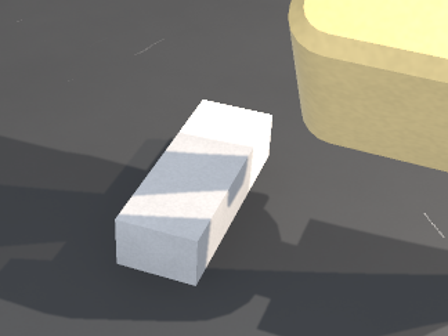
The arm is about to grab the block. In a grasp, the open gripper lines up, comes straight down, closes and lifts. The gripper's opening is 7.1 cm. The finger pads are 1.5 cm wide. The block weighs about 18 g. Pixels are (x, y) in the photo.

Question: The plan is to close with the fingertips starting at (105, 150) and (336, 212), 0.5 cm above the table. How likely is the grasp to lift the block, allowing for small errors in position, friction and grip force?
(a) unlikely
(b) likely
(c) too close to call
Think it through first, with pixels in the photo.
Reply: Way in: clear.
The fingers overlap it by 1.0 cm from their tips.
Width at the pads: 2.1 cm
Once gripped, the pads press on it head-on.
Weight: about 18 g
Center of mass: (199, 184), 0.7 cm horizontally from the middle of where it's gripped
The pads can hold that.
Answer: b
